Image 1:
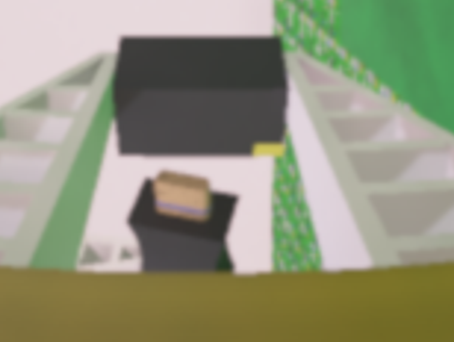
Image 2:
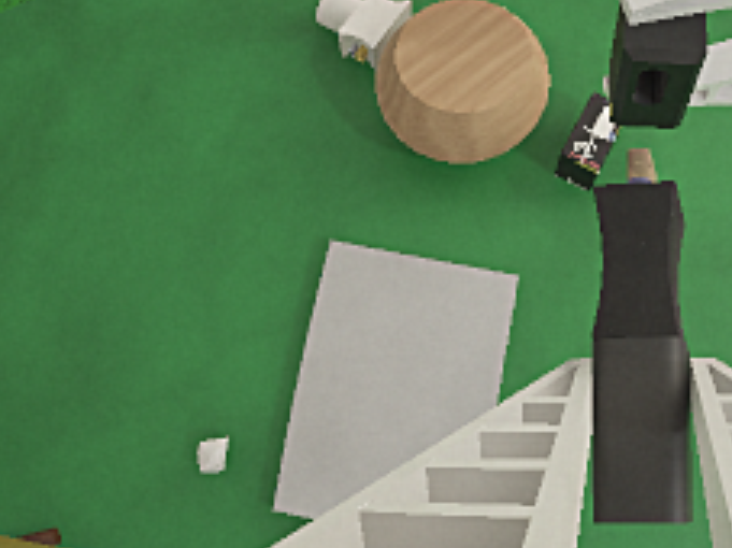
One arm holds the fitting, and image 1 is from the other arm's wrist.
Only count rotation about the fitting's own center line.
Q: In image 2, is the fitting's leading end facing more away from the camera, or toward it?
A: away
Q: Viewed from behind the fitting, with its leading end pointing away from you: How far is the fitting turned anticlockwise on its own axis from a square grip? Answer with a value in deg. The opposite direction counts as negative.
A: 7
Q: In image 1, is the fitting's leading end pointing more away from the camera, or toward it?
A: toward
